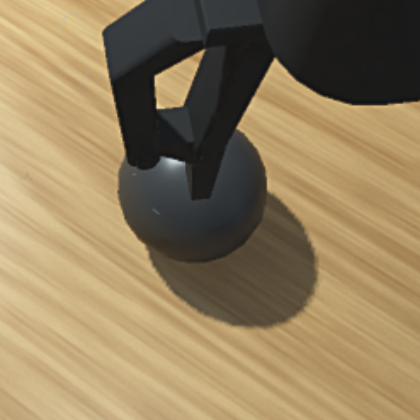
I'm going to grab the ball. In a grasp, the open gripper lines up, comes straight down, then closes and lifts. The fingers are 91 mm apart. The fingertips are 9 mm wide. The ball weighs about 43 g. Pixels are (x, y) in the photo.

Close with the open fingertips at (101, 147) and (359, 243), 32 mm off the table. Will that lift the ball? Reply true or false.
true
